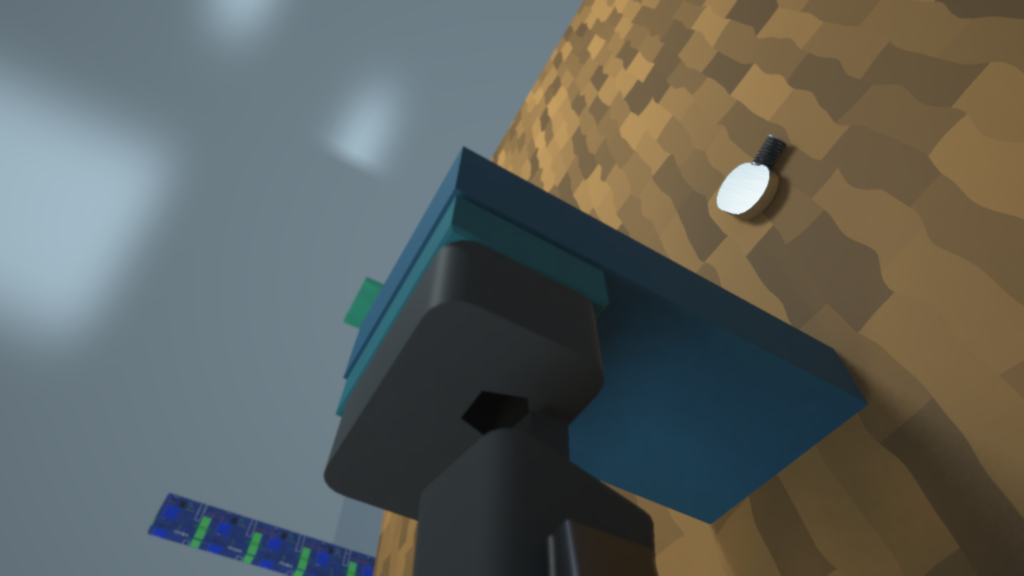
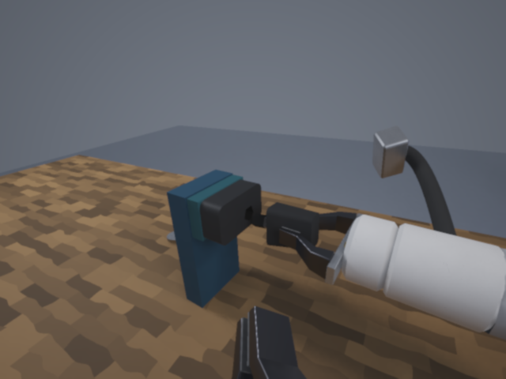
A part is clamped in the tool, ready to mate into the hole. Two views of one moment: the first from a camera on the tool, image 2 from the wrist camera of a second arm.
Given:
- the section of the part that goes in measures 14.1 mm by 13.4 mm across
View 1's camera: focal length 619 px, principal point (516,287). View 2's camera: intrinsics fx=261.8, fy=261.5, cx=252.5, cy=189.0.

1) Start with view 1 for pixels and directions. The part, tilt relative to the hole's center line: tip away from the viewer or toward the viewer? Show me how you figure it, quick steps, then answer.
Tip at (539,435)
30 mm back along its center line: (536,553)
If it were straight, that would be at (542,563)
The difference has a component of 9.4 px toward the viewer
At about 3.14 px/mm, that's 9.4 / 3.14 = 3.0 mm
Its tail end leans asin(3.0 / 30) = 6° that way, so its tip points away from the viewer
Final answer: away

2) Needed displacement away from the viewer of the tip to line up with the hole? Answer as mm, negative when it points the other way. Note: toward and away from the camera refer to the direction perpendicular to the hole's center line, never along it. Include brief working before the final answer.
View 1: tip at (539,435), hole at (498,415)
View 2: tip at (254,219), hole at (248,213)
Let g be the gap along the axis, d the offset away from view 1's camera, and s the offset to the right in view 1
s ≈ 9.0 mm
In view 1 it looks 3.8 mm out along the axis: 0.73 g + 0.68 d - 0.03 s = 3.8
In view 2 it looks 7.7 mm out along the axis: 0.86 g - 0.21 d + 0.46 s = 7.7
Solving: g = 4.4 mm, d = 1.2 mm
Final answer: -1.2

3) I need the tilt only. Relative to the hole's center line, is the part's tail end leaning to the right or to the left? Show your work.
Tip at (539,435)
30 mm back along its center line: (536,553)
If it were straight, that would be at (542,563)
The difference has a component of 6.9 px to the left
At about 5.58 px/mm, that's 6.9 / 5.58 = 1.2 mm
Its tail end leans asin(1.2 / 30) = 2° that way, so its tip points to the right
Final answer: left

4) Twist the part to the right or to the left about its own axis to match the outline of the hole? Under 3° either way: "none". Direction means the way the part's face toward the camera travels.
left

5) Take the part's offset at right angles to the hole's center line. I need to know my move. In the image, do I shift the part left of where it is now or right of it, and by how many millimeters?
Left of it, 9.0 mm
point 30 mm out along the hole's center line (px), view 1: (493,537)
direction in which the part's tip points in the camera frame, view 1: [0.05, -0.49, 0.87]
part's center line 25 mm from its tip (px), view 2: (276,223)
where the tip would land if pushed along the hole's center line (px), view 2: (251,218)
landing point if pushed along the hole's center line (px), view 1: (538,419)

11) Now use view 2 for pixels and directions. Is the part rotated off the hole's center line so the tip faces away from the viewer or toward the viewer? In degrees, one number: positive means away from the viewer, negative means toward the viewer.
0
